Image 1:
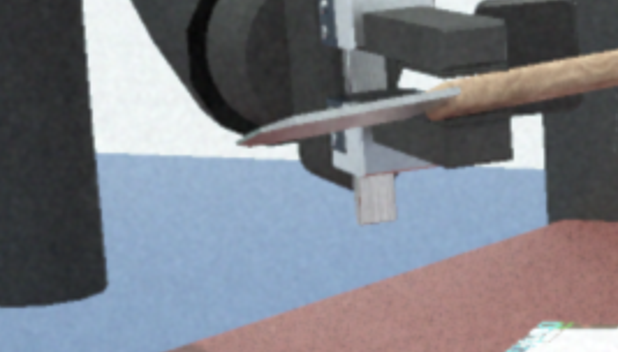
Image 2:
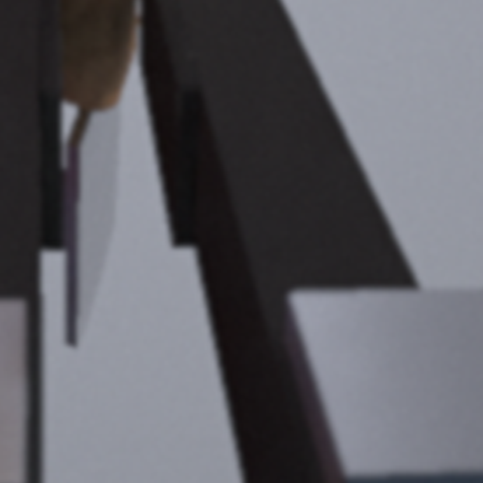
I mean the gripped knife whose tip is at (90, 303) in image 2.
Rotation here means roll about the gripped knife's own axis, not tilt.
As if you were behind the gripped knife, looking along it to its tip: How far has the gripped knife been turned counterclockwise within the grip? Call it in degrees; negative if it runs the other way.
-19
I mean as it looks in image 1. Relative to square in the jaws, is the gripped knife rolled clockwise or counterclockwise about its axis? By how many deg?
Counterclockwise, 19 degrees
